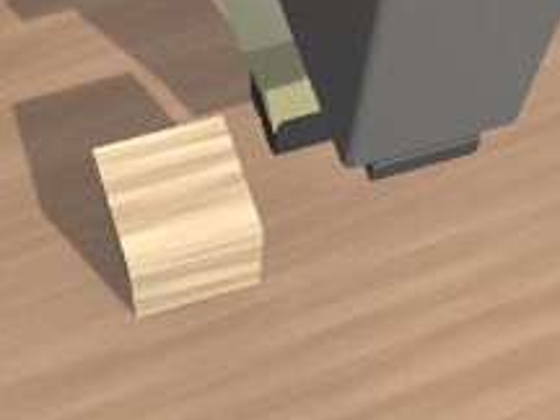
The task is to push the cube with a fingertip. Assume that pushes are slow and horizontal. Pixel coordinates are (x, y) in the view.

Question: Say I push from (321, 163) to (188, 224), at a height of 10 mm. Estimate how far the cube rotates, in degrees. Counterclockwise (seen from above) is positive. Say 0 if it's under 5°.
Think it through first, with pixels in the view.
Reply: In the view, it goes mostly left.
The center of mass is at (178, 218). Projected to the push's height, it's at (178, 226).
The push's line passes through the center of mass.
Pushing left, through the center of mass, slides it with almost no turn.
Answer: 0
